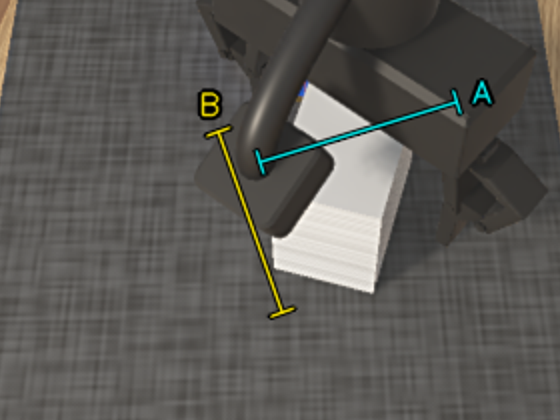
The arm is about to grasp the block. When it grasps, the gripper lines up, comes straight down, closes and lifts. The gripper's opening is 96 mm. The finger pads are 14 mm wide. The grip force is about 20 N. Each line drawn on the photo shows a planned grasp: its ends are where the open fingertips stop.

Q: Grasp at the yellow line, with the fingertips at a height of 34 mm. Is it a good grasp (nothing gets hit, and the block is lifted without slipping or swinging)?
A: No.
